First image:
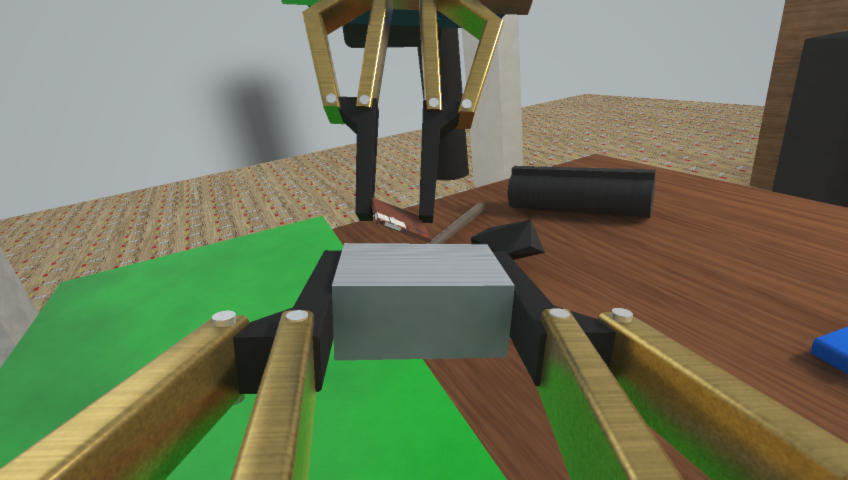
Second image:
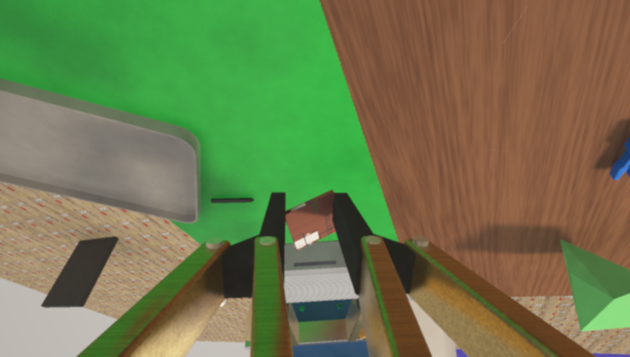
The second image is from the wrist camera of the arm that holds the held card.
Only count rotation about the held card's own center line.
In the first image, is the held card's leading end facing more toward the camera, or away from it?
toward
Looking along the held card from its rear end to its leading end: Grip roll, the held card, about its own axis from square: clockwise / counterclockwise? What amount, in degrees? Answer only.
counterclockwise, 23°
